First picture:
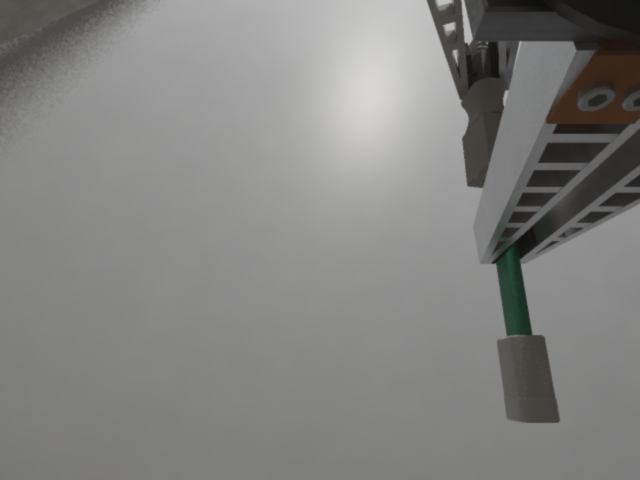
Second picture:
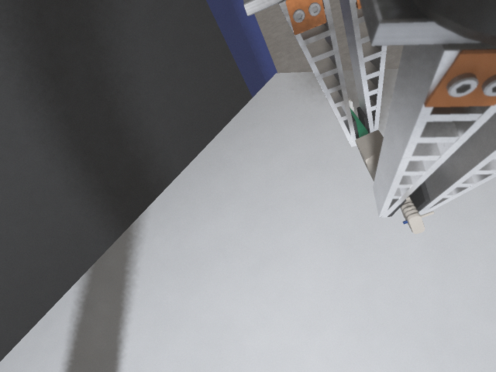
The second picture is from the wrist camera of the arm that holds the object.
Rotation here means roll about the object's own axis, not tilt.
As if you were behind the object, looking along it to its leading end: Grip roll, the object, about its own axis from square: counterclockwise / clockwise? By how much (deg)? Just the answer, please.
Counterclockwise, 28 deg
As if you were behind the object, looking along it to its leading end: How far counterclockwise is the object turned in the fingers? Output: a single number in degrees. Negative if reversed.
28
